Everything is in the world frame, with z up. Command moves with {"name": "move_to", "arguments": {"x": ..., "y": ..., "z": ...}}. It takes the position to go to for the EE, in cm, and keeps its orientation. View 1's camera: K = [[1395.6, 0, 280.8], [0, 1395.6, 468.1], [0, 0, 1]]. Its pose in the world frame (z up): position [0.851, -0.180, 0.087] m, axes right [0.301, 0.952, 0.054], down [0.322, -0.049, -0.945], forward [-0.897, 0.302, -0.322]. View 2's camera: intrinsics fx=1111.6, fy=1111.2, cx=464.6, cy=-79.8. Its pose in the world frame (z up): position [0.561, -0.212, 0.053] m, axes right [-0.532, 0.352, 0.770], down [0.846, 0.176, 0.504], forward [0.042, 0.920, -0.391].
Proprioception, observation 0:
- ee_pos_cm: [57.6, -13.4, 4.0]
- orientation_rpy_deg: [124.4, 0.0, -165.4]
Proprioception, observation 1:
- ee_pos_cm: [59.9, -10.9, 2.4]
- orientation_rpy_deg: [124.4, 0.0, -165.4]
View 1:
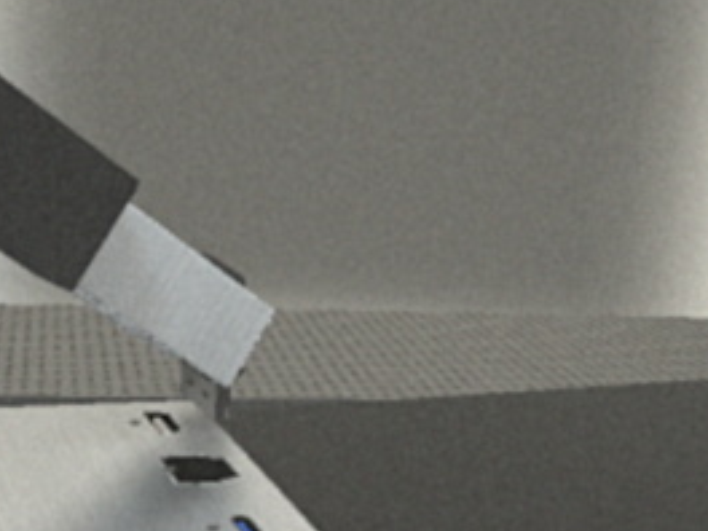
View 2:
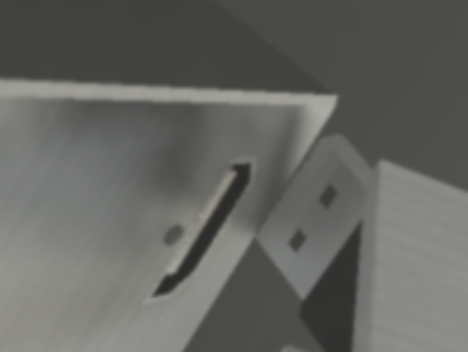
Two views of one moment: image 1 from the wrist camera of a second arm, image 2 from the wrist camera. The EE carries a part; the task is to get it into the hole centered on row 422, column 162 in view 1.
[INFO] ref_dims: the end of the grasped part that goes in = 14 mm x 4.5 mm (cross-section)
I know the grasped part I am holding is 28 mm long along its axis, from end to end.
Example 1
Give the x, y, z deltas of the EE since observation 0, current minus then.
[2.3, 2.5, -1.6]
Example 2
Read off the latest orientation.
[124.4, 0.0, -165.4]
